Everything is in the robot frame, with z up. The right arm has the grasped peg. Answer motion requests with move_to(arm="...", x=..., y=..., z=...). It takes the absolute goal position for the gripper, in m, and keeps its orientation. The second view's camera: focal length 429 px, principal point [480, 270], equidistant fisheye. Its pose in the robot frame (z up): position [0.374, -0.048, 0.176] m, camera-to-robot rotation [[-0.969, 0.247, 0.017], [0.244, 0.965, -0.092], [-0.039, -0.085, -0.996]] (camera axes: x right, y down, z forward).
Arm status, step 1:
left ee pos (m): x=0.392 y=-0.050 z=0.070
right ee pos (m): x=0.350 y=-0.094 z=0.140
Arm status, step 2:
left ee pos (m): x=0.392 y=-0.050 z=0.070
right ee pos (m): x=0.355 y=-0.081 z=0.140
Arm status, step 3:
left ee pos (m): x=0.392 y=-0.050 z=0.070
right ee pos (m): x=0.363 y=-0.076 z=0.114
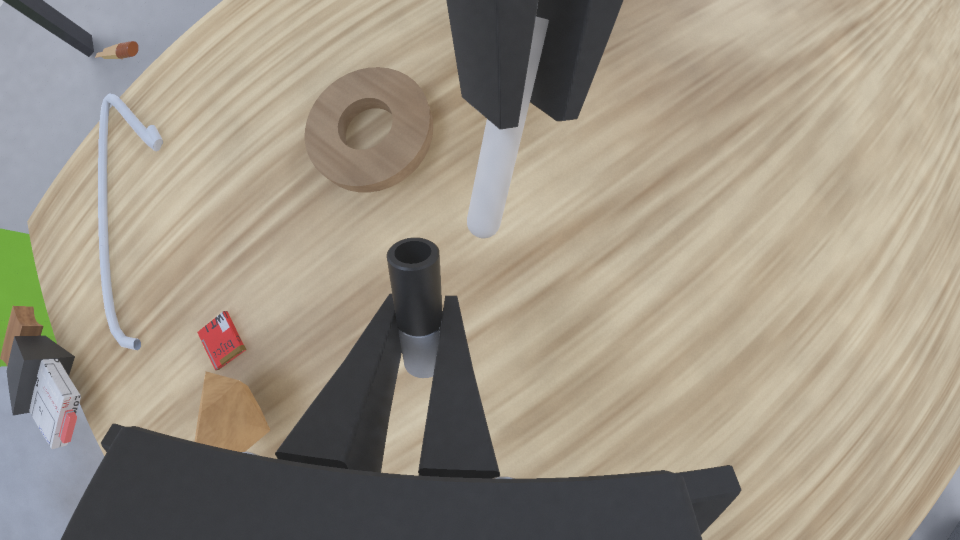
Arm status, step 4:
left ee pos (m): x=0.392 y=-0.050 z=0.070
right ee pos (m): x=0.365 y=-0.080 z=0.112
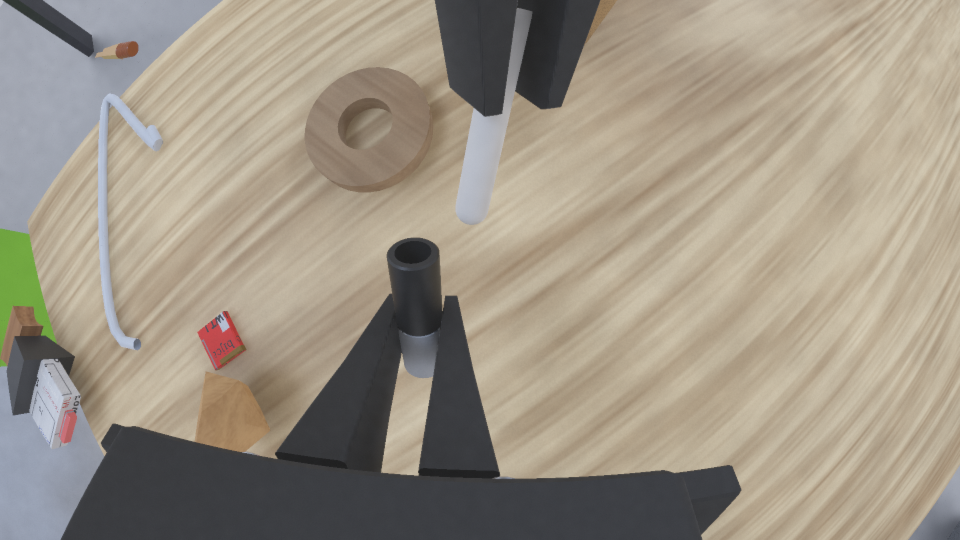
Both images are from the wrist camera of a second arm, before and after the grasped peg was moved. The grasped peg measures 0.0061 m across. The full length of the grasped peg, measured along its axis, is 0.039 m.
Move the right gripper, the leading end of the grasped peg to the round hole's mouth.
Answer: move_to(arm="right", x=0.377, y=-0.078, z=0.107)
